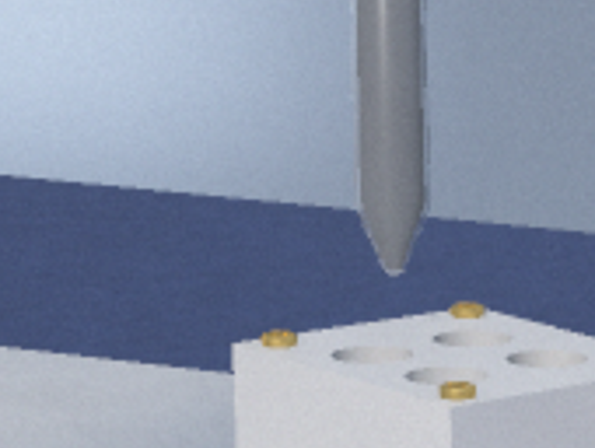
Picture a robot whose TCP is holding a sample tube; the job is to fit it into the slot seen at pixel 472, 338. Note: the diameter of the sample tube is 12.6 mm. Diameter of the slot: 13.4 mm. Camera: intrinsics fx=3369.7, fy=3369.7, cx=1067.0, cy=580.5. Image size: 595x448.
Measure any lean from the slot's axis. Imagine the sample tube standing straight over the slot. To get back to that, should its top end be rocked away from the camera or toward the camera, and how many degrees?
Toward the camera, 22 degrees.
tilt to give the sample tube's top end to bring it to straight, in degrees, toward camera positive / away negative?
+22°
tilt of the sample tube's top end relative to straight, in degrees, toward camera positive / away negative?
-22°
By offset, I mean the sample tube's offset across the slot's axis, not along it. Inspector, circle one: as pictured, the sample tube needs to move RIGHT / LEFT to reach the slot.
Right
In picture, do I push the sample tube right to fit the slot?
Yes
